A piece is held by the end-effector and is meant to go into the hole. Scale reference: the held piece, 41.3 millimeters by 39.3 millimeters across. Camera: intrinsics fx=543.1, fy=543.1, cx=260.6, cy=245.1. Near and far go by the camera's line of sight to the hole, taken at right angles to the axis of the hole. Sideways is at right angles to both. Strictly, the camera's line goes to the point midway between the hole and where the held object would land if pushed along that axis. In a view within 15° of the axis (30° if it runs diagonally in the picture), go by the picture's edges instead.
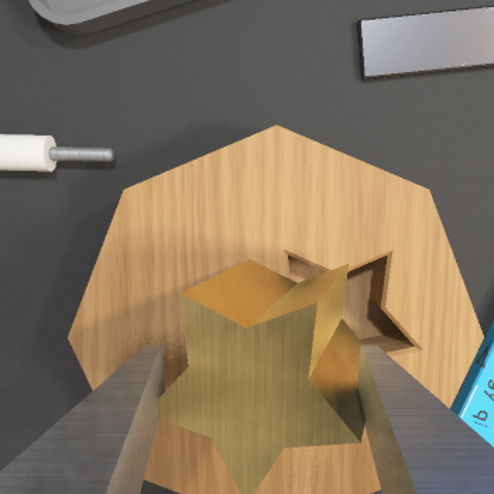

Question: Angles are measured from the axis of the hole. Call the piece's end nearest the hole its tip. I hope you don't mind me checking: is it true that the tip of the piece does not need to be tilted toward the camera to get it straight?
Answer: No
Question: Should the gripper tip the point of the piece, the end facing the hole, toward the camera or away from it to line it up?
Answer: Toward the camera
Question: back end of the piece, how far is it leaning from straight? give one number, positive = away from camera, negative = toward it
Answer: -6°
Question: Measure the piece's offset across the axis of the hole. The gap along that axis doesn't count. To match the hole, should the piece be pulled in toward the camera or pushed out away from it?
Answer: Pushed out
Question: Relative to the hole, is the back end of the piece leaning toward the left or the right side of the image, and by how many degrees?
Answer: Toward the left side, 15 degrees
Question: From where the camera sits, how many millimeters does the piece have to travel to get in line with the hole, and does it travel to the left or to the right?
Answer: 10.3 mm, to the right
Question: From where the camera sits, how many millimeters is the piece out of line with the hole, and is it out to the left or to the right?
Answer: 10.3 mm, to the left
